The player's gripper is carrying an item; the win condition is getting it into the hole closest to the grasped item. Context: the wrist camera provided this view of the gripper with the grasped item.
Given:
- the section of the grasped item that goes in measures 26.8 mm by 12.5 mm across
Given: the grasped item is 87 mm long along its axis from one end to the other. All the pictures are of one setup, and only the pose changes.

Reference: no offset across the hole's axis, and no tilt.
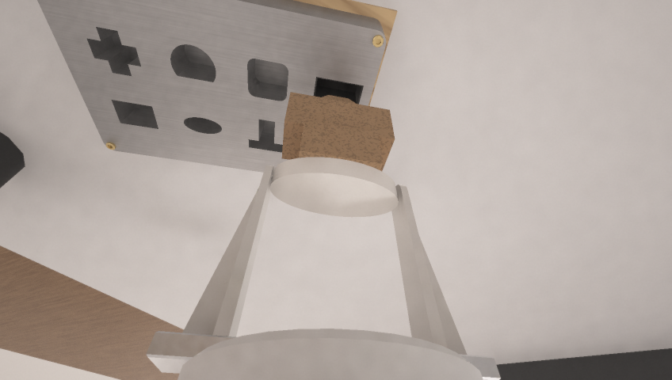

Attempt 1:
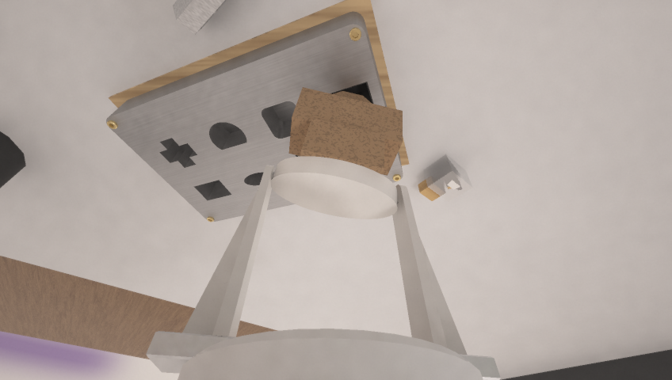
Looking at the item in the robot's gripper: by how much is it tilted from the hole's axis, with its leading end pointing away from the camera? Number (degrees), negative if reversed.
-2
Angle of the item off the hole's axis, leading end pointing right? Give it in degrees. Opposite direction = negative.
5
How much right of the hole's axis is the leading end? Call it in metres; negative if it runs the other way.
0.0029
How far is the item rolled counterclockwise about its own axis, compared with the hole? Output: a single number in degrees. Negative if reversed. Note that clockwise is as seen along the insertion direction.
-30

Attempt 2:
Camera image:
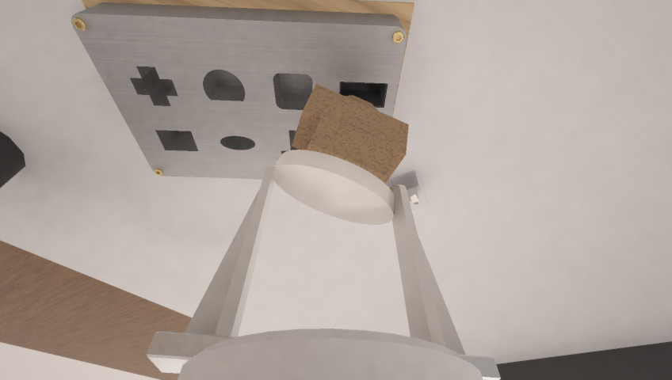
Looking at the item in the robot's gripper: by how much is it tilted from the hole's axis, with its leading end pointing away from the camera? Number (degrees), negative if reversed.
2
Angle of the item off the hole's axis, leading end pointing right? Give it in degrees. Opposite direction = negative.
10
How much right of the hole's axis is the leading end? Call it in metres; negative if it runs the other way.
-0.0020
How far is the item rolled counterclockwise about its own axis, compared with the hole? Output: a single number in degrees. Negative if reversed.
-18

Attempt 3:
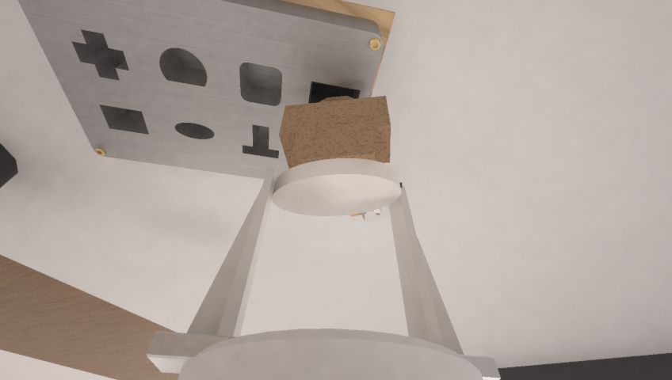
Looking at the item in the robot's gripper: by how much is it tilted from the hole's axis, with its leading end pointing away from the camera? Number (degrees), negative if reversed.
0
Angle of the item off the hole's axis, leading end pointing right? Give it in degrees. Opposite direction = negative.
0
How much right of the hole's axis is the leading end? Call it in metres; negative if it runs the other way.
0.0026
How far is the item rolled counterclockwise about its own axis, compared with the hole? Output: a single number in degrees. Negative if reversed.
17

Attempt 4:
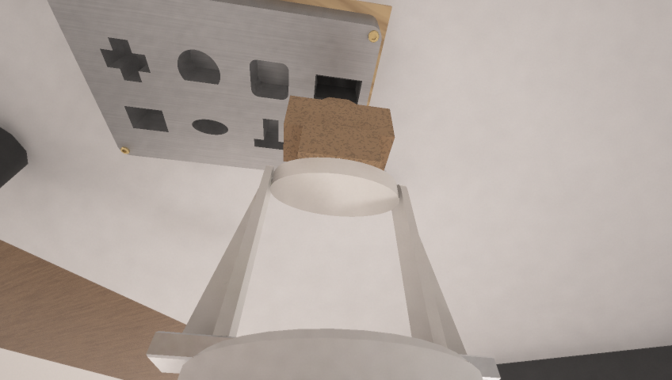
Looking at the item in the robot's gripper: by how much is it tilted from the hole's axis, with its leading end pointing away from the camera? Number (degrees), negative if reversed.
0
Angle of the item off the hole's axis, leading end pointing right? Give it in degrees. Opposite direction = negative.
0
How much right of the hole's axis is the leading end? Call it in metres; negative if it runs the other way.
0.0008
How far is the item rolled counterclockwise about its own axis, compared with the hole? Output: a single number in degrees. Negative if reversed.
0

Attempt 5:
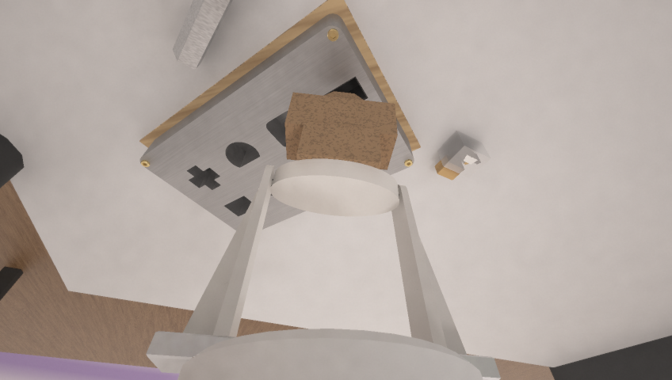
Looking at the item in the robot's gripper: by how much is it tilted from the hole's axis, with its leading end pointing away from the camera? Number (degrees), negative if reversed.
-2
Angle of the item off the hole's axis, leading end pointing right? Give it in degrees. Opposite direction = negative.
3
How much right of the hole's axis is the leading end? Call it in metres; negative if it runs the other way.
0.0014
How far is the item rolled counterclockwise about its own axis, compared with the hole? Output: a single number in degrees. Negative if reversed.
-37

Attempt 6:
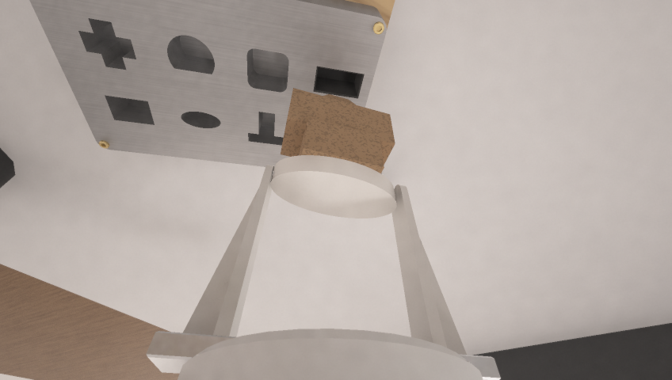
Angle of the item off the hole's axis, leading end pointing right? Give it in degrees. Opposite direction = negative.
3
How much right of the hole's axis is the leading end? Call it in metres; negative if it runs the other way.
-0.0018
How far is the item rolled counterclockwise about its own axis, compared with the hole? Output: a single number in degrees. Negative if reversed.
-5

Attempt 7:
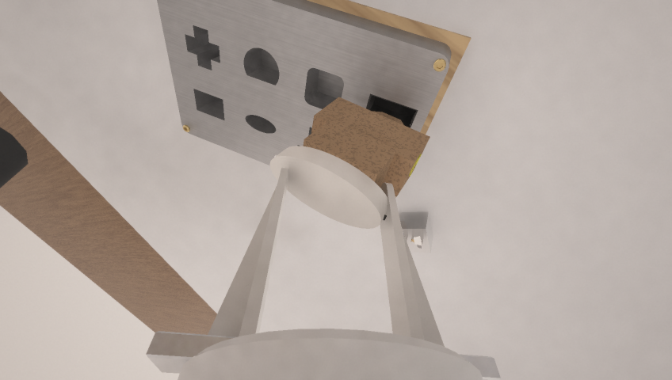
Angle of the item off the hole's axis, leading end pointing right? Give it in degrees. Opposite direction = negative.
9
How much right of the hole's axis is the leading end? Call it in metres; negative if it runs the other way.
0.0019
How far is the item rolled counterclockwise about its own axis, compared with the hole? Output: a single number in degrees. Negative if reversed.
0
